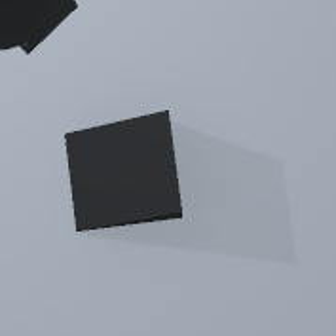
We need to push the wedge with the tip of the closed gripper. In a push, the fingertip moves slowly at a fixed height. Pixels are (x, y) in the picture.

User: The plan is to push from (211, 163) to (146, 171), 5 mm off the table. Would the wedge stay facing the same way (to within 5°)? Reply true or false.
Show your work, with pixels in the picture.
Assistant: In the picture, it goes mostly left.
The center of mass is at (136, 171).
The push's line passes through the center of mass.
Pushing left, through the center of mass, slides it with almost no turn.
Answer: true
